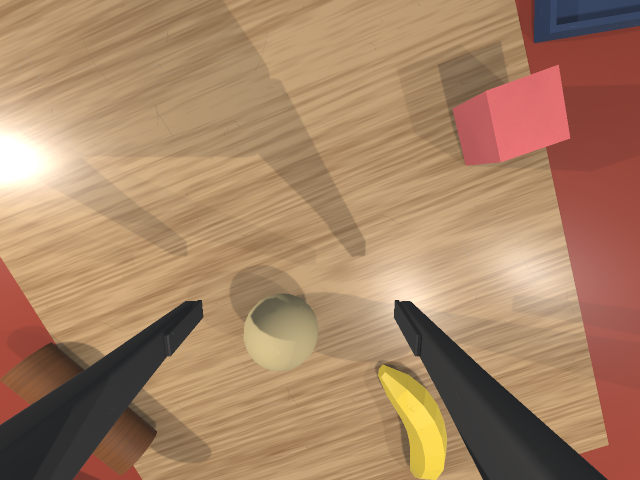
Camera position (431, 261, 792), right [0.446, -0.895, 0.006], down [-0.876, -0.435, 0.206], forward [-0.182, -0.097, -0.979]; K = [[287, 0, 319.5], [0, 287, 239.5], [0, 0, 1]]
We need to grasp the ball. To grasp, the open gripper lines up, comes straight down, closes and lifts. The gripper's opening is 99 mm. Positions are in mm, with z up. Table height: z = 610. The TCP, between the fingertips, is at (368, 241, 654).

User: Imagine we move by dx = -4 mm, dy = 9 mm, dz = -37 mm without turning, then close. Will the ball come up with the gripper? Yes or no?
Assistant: No
